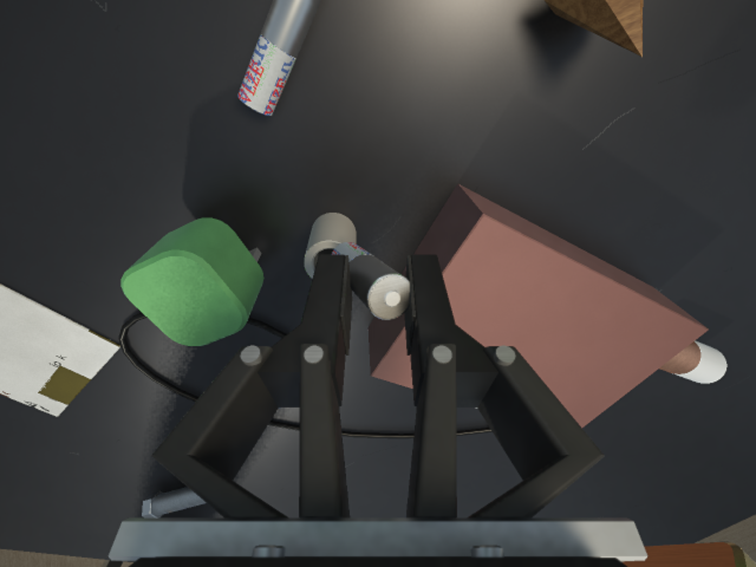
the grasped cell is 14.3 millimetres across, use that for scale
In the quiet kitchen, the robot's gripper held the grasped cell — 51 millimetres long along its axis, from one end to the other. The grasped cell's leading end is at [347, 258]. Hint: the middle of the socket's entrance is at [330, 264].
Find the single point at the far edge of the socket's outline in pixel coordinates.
[329, 278]

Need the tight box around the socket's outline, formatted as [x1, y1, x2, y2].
[313, 249, 346, 278]

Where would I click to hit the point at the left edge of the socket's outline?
[313, 262]

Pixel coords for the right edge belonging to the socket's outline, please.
[346, 265]

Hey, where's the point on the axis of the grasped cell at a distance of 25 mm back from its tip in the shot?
[365, 274]

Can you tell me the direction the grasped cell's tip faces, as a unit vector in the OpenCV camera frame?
[-0.34, -0.29, 0.90]

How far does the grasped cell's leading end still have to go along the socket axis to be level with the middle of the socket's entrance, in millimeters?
8 mm

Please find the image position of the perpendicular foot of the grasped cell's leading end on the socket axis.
[329, 273]

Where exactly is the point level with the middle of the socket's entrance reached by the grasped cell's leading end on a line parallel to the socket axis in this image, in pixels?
[347, 250]

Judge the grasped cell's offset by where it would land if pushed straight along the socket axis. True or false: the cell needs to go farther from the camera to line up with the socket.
True

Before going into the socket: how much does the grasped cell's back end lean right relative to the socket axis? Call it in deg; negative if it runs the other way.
+14

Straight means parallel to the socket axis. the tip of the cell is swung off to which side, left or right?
left

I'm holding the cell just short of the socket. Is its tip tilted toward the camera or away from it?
Away from the camera.

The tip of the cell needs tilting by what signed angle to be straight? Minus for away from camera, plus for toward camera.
+17°
